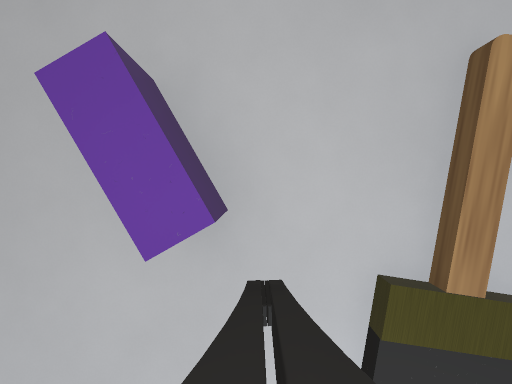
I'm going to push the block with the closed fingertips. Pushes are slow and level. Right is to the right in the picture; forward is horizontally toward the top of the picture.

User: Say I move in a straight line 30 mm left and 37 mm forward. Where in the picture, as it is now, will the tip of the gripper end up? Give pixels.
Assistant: (196, 204)

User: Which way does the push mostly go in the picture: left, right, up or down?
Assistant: up

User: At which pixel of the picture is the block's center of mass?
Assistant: (150, 154)

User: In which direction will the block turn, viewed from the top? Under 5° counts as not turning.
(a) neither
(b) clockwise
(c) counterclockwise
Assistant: a
